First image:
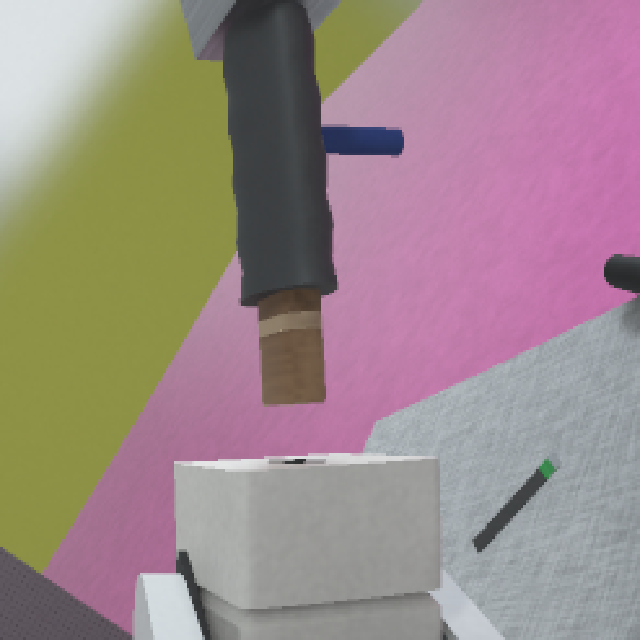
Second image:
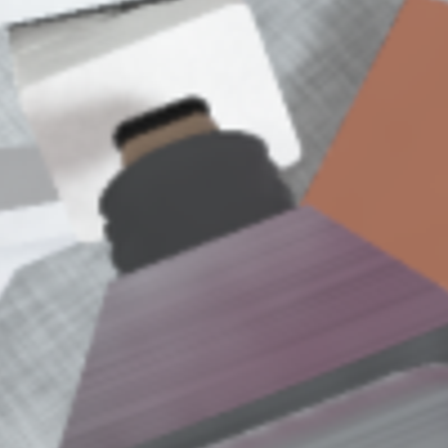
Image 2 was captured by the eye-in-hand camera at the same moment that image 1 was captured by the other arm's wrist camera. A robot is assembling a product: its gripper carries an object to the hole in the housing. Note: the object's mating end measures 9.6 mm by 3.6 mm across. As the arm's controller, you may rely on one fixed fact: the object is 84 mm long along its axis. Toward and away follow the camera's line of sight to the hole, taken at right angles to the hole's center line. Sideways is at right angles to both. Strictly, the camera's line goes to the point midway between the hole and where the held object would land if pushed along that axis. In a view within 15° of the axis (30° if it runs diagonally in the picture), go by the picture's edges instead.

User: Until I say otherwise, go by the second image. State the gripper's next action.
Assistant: It's lined up and straight, so push it straight in.
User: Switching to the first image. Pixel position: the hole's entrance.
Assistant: (295, 461)
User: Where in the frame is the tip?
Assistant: (293, 404)
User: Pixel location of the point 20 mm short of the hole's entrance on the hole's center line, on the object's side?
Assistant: (283, 231)
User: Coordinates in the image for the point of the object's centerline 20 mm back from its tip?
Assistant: (278, 177)
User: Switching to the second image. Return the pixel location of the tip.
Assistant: (169, 143)
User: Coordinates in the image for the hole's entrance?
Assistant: (162, 125)
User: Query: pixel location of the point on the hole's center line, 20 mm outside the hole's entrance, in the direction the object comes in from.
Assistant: (192, 204)
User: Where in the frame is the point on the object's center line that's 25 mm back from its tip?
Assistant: (210, 249)
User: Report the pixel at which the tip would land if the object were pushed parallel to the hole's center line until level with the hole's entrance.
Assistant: (162, 125)
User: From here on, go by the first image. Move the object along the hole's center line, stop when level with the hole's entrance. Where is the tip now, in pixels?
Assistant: (295, 461)
